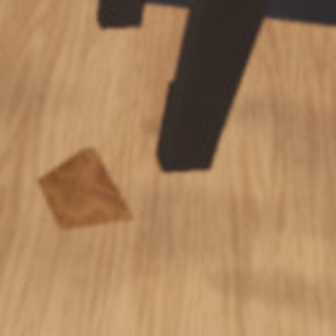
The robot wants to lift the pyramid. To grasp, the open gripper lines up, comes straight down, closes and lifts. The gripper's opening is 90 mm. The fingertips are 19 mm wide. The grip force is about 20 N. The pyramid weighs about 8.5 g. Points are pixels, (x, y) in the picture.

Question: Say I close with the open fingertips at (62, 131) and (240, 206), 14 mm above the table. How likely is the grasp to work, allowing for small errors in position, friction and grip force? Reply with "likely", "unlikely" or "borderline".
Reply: unlikely
